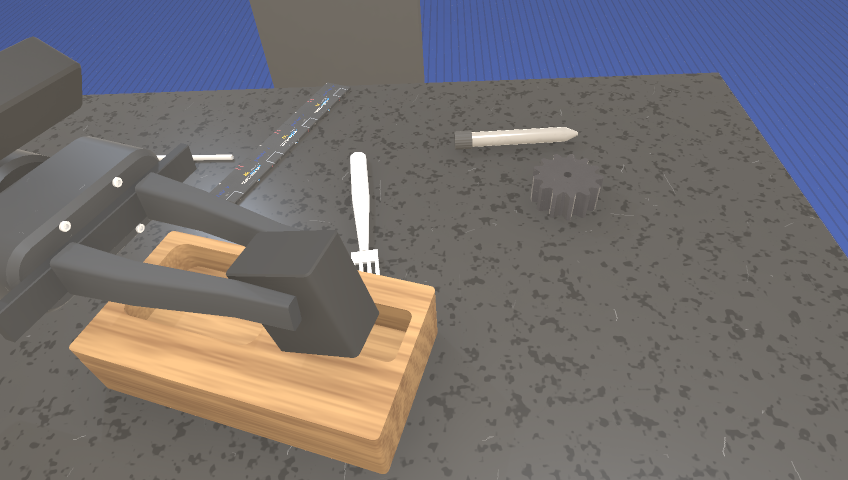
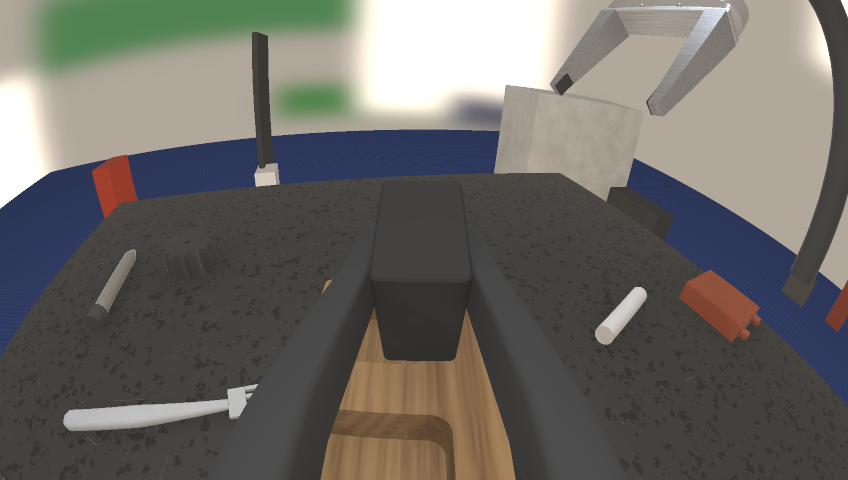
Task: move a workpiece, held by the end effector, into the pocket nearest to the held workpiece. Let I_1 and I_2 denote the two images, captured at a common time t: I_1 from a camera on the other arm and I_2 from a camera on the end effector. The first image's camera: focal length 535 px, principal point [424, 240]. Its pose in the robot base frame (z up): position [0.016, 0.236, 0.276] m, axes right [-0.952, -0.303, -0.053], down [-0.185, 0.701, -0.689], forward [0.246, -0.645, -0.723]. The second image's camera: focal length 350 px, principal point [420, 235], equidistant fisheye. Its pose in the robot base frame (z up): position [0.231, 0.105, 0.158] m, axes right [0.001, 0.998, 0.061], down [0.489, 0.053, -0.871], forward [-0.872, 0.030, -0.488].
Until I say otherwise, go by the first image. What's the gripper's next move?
Tilt the workpiece's rear end 11 deg to the right and 12 deg nearer to the camera, pivoting on its lower end. Move the workpiece 15.0 mm to the right and 8.1 mm further from the camera. Then push it straight in.
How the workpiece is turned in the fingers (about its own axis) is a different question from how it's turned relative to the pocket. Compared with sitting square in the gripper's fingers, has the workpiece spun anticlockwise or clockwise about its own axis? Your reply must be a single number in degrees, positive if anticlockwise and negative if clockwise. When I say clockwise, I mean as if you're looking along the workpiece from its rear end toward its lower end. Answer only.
0
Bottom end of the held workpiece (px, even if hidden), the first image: [330, 331]
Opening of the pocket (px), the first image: [359, 326]
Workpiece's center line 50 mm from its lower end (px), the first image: [284, 258]
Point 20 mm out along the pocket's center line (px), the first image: [354, 303]
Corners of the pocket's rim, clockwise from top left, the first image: [330, 292], [414, 311], [393, 364], [303, 340]
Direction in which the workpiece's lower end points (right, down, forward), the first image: [0.30, 0.75, 0.59]
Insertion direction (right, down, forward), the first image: [0.05, 0.69, 0.72]
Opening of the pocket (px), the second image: [386, 323]
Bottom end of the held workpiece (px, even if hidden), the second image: [420, 313]
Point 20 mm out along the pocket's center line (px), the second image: [386, 290]
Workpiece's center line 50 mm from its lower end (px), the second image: [421, 231]
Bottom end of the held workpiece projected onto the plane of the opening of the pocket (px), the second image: [418, 335]
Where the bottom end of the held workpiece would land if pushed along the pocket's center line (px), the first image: [335, 347]
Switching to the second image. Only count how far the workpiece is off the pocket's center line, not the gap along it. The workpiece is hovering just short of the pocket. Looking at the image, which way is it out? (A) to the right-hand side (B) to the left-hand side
A
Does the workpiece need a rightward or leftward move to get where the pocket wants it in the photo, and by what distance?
Leftward, 15.3 mm
